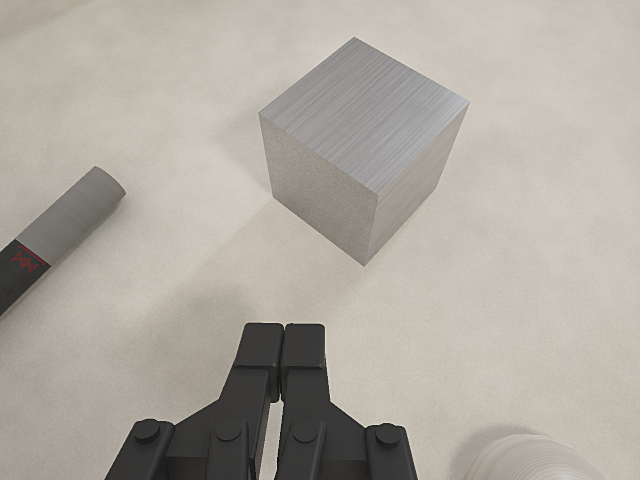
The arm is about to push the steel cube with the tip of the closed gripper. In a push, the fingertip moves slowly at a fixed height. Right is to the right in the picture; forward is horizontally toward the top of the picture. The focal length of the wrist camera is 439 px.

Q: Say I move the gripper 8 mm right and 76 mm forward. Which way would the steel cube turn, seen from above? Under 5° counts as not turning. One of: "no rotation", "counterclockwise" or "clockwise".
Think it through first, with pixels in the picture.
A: The push goes from (285, 341) to (316, 122).
In the picture, it goes mostly up.
The center of mass is at (359, 155). Projected to the push's height, it's at (363, 120).
The push's line passes left of the center of mass.
Pushing up, left of the center of mass, turns it clockwise.
Answer: clockwise

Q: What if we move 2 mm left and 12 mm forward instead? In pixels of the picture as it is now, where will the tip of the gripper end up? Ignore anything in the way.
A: (280, 297)

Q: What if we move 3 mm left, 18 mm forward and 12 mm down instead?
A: (279, 292)

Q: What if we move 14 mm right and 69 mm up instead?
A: (358, 189)

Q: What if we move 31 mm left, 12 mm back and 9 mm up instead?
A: (148, 380)

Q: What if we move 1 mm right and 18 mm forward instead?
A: (291, 277)
